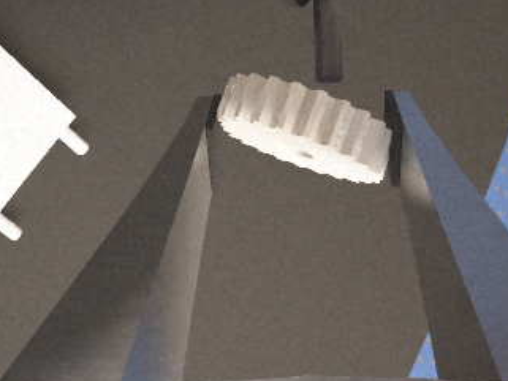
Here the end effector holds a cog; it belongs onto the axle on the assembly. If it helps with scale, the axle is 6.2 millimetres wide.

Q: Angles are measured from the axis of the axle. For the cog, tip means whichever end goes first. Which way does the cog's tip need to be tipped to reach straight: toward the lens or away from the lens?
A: Toward the lens, by 2°.
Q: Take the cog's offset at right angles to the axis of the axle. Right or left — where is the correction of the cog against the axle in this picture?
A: Right
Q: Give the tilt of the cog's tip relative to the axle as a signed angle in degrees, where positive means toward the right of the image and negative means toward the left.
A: +21°
